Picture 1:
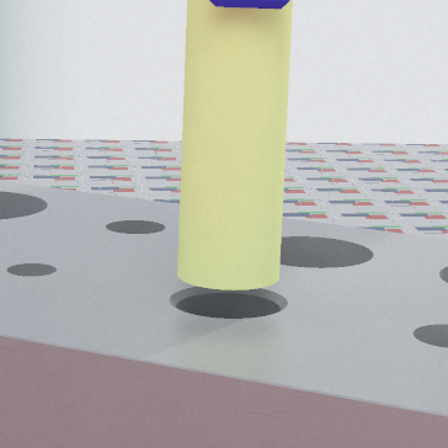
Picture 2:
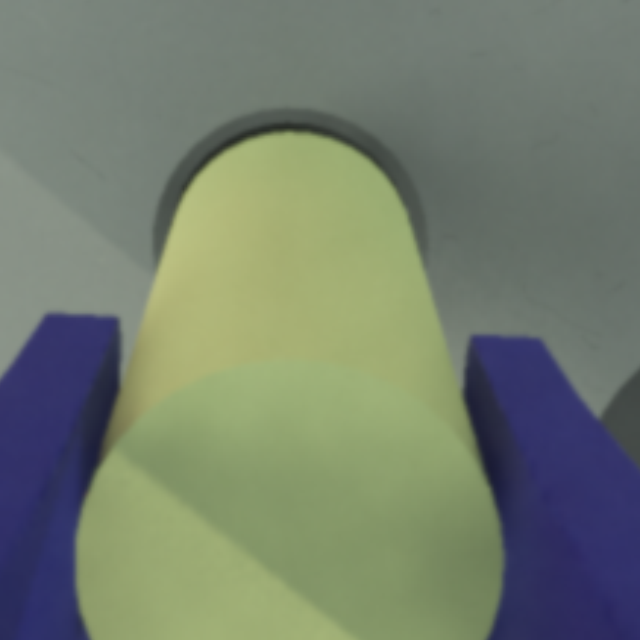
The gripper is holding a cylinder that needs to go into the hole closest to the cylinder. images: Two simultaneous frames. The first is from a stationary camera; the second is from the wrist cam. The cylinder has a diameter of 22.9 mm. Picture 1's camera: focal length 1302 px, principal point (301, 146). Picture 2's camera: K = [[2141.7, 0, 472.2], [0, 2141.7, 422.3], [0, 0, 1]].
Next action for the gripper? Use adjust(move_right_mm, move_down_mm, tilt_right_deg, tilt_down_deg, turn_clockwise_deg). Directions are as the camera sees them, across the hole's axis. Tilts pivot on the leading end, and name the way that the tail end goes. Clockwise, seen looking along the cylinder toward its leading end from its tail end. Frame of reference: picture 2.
adjust(-0.1, 0.3, 0, 0, 0)
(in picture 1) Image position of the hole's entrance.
(228, 300)
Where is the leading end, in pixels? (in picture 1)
(228, 275)
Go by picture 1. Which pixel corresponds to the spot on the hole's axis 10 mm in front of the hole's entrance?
(230, 257)
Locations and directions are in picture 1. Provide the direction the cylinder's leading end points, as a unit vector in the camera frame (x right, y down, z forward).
[-0.05, 0.98, 0.17]
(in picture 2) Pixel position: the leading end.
(292, 253)
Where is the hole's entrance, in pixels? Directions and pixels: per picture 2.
(291, 245)
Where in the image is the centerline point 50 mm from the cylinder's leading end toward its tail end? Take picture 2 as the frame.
(291, 381)
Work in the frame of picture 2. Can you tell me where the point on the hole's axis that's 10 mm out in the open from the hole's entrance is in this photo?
(291, 264)
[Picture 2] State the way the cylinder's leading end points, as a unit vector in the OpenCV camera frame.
[-0.08, -0.26, 0.96]
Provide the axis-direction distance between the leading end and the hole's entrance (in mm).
5.8 mm
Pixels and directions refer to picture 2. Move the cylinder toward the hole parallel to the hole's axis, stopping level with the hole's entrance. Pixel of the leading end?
(292, 243)
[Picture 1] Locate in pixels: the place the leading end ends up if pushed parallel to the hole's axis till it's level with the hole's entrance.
(227, 300)
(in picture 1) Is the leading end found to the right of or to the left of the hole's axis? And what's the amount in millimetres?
Left, 0.3 mm
